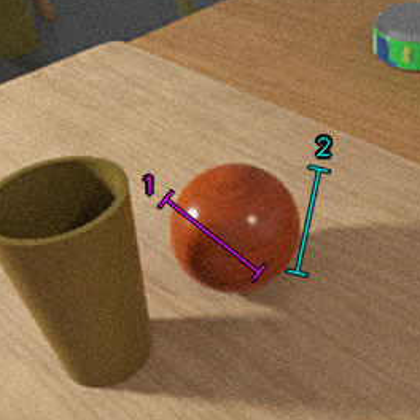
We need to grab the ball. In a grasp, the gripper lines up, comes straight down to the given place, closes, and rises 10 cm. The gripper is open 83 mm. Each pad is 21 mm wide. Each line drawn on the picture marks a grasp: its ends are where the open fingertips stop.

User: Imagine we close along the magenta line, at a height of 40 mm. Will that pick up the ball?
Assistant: Yes
